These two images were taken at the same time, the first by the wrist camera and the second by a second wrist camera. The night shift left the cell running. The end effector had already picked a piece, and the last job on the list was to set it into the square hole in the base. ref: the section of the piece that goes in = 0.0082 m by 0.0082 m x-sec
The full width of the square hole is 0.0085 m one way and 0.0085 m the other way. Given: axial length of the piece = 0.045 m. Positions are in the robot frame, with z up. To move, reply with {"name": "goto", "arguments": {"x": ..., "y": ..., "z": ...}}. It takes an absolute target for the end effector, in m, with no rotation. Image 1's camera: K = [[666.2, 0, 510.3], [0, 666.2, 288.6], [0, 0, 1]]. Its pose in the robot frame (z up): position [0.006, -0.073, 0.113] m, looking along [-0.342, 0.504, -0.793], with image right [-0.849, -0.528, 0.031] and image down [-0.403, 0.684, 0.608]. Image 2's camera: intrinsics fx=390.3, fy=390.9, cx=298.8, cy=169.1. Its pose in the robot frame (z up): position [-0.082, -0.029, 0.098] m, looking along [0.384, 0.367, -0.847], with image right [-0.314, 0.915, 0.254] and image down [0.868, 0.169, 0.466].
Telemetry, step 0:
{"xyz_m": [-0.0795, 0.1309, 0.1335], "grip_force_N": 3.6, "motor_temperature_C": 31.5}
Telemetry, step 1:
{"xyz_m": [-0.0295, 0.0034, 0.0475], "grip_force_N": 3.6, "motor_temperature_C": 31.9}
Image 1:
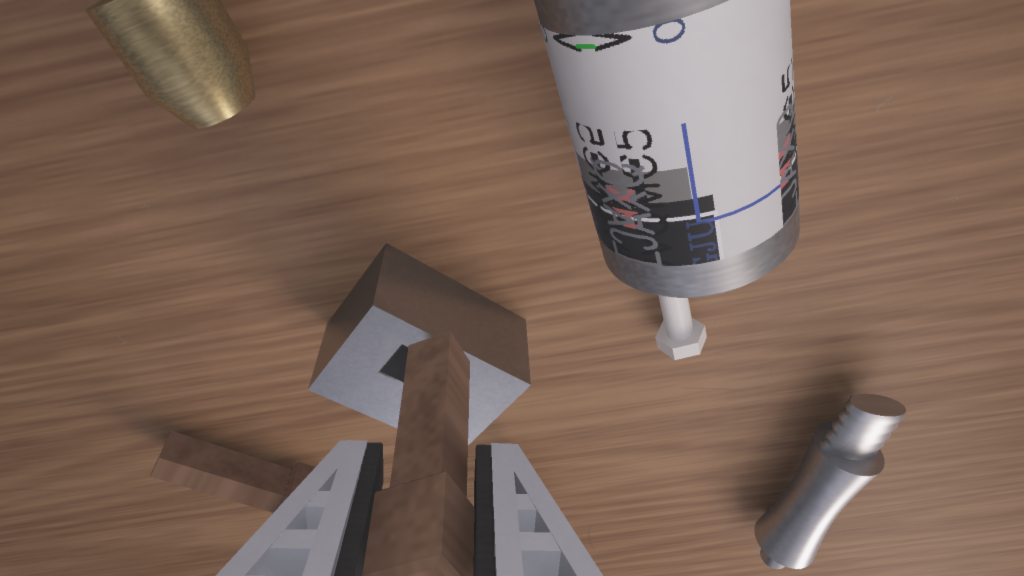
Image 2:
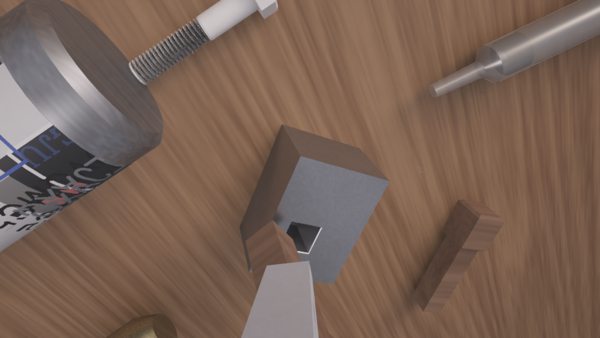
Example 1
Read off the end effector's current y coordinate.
0.0034
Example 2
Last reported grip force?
3.6 N
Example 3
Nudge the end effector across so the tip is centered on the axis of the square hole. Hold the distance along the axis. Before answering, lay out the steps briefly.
Now at [-0.0295, 0.0034, 0.0475]
Move by [0.0015, 0.0099, 0.0000]
x: -0.0295 + 0.0015 = -0.0280
y: 0.0034 + 0.0099 = 0.0133
z: 0.0475 + 0.0000 = 0.0475
Answer: {"name": "goto", "arguments": {"x": -0.0280, "y": 0.0133, "z": 0.0475}}
